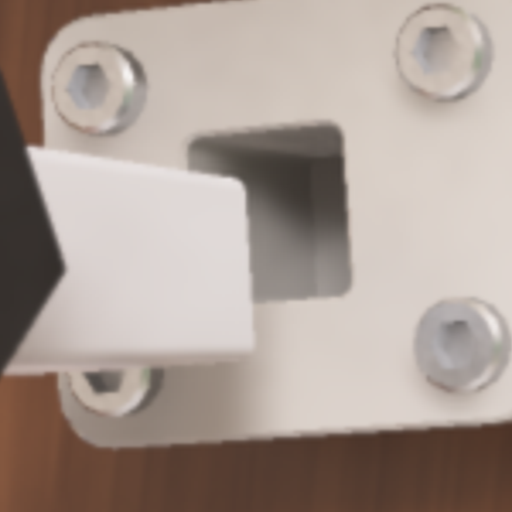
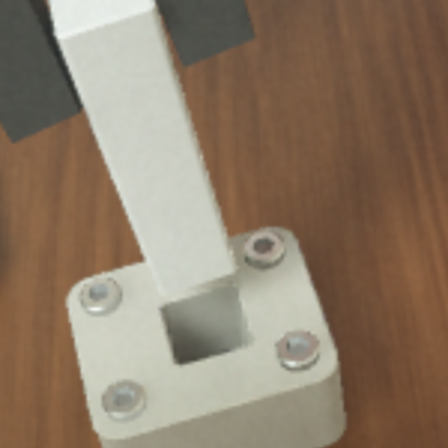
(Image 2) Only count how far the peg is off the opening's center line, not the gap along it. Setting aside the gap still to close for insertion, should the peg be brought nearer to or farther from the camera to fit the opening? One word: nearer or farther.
nearer

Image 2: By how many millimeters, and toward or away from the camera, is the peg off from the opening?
4 mm away from the camera.

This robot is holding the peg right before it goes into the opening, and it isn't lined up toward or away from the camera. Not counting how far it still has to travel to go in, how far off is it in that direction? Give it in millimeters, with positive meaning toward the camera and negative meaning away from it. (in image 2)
-4 mm

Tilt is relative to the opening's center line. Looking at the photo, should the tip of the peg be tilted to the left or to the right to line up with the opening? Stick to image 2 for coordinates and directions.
To the left.

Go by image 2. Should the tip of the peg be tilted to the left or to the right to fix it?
The tip should be tilted to the left.
